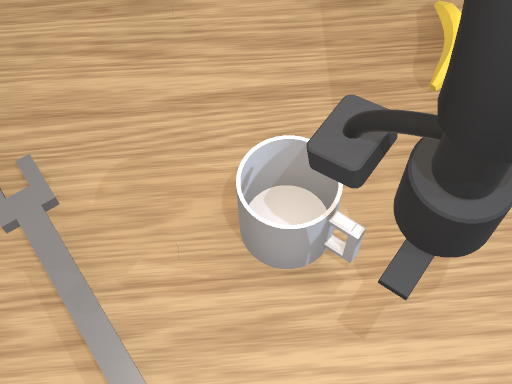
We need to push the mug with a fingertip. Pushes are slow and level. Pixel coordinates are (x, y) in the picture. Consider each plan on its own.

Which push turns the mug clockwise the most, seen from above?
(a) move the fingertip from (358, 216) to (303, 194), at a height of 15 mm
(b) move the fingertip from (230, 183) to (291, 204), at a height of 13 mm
(b)

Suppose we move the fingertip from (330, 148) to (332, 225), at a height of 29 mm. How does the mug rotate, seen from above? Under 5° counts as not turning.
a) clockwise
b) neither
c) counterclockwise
a

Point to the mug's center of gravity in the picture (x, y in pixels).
(293, 211)

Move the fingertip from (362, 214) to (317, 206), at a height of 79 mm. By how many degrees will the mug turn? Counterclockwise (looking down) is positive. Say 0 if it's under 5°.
-11

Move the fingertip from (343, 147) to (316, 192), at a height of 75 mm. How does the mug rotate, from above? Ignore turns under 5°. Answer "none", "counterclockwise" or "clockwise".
clockwise

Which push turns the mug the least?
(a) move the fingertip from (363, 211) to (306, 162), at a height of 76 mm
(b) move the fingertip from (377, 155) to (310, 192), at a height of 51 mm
(b)
